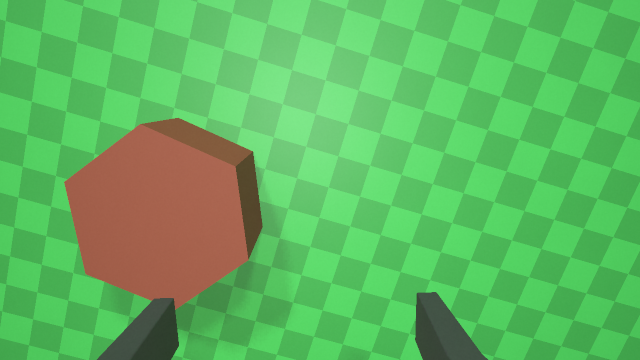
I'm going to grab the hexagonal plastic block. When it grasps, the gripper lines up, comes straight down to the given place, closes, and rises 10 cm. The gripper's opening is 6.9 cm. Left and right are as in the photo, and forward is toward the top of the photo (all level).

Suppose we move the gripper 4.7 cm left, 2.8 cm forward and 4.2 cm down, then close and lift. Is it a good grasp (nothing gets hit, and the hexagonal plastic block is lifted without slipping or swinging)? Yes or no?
Yes

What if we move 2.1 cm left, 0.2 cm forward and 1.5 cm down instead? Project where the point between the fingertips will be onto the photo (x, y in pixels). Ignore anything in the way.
(233, 286)
